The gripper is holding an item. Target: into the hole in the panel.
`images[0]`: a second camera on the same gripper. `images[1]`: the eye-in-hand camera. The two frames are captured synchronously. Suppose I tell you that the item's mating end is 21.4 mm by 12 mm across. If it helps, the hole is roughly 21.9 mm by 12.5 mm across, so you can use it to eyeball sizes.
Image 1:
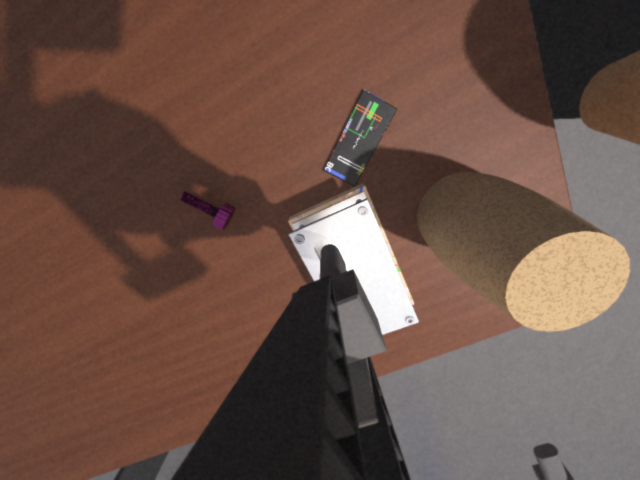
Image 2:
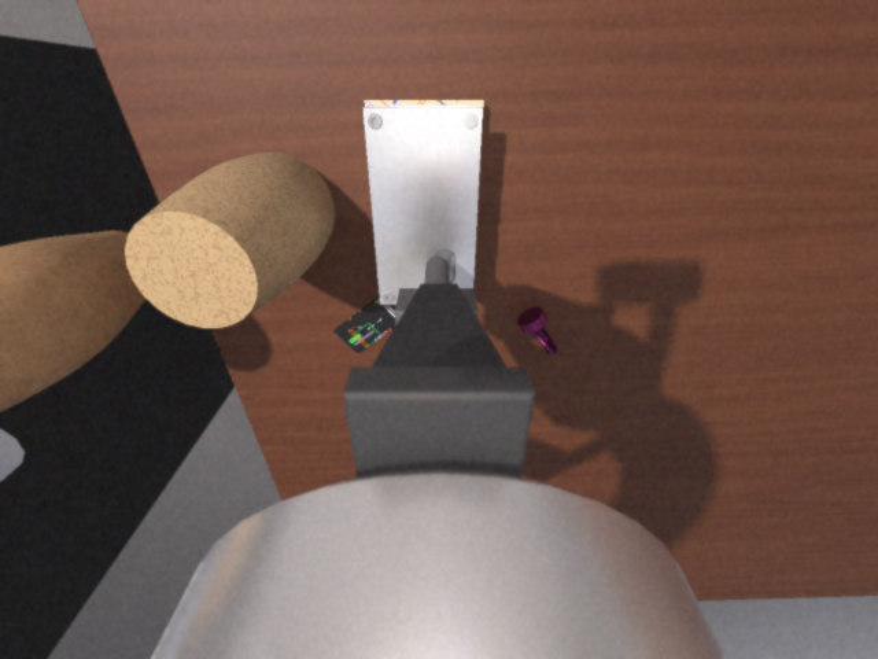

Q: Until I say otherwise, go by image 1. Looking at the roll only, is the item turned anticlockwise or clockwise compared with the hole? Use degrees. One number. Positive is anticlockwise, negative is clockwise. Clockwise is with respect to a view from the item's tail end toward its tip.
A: 0
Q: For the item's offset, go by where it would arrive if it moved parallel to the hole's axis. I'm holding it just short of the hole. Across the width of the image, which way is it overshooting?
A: To the right.
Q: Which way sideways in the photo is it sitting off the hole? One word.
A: right
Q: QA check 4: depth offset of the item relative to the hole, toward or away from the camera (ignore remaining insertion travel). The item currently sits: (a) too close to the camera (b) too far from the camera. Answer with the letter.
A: a
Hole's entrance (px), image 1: (327, 254)
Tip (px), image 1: (333, 259)
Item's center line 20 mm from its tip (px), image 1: (334, 274)
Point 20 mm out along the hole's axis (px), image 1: (326, 268)
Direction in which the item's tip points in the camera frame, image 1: [0.02, -0.38, 0.92]
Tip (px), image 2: (437, 275)
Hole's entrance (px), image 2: (444, 267)
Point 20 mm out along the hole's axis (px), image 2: (445, 282)
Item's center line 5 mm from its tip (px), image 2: (437, 278)
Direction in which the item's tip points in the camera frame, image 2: [0.00, -0.51, 0.86]
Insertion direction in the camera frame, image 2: [-0.01, -0.52, 0.85]
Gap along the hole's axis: 10 mm
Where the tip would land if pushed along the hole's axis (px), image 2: (437, 267)
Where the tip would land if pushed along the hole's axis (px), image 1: (333, 252)
